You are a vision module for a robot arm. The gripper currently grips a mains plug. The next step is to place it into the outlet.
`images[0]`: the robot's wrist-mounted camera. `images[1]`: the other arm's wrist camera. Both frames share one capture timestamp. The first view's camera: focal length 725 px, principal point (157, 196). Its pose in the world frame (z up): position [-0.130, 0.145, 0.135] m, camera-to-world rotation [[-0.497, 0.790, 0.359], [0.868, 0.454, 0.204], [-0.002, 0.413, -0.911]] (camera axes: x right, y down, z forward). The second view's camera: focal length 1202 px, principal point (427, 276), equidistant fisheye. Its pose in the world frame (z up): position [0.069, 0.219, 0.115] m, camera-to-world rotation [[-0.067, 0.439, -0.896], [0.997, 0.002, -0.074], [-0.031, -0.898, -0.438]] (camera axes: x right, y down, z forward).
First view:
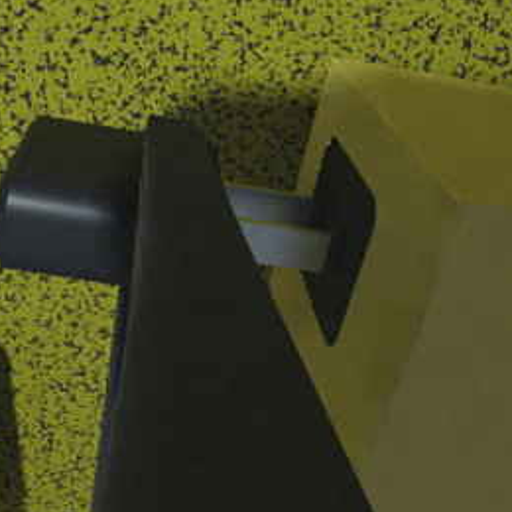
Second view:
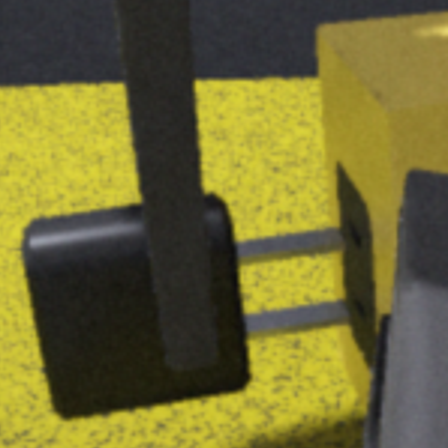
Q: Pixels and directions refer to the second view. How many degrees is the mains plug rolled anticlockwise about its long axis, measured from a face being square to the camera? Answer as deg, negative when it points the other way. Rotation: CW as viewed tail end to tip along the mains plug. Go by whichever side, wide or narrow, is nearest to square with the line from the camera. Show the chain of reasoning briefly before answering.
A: Across its tip, its midline runs from (342, 233) to (348, 315)
Square to the camera, that would run from (338, 230) to (352, 320)
So it's rolled about 26° clockwise
=> -26
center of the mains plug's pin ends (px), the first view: (319, 233)
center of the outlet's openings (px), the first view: (330, 235)
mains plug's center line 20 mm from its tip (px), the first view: (193, 213)
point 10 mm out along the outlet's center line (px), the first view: (268, 225)
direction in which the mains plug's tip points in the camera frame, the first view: [0.99, 0.16, 0.07]
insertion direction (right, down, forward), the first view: [0.99, 0.16, 0.07]
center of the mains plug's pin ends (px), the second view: (345, 275)
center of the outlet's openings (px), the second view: (357, 272)
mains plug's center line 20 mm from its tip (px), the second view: (218, 294)
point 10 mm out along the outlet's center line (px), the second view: (294, 281)
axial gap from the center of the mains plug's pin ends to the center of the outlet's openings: 1.8 mm
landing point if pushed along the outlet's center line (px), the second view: (357, 273)
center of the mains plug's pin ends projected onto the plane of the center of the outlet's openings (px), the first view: (330, 234)
